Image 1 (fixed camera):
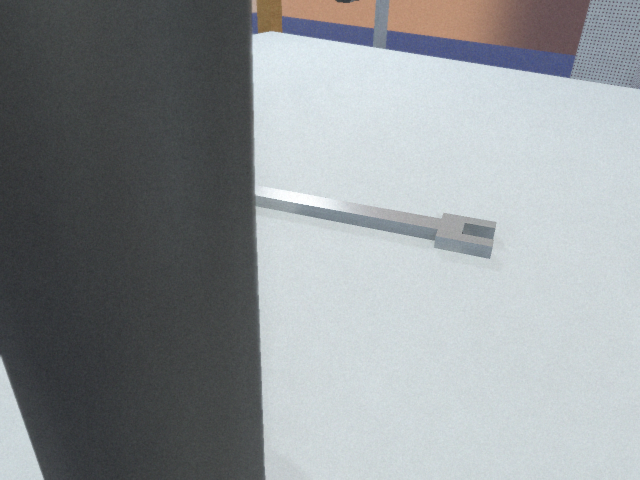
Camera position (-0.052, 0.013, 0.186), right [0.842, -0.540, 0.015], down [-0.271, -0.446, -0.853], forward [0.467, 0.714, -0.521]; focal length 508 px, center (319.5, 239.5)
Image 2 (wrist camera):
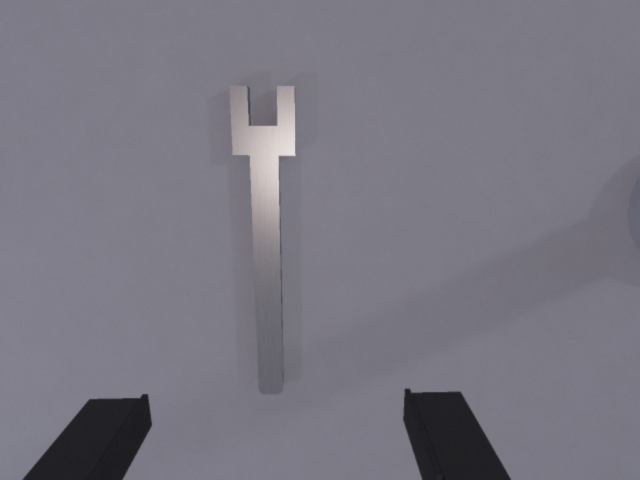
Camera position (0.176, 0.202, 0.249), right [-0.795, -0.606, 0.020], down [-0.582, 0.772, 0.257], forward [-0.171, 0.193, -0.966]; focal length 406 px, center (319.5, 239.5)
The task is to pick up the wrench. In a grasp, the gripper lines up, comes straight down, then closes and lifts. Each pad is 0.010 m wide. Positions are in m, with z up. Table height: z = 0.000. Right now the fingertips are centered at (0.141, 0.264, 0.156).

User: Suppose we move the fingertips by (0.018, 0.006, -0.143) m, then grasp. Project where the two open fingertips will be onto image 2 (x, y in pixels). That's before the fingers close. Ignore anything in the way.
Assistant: (211, 243) and (322, 242)

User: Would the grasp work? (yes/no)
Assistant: no

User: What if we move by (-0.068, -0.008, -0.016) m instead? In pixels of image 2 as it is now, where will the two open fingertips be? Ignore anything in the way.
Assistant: (361, 467) and (564, 462)

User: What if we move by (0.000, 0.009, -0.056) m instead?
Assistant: (191, 333) and (358, 330)

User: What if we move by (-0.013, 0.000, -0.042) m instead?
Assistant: (223, 352) and (404, 348)

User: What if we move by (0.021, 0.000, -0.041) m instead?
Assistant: (142, 301) and (332, 298)
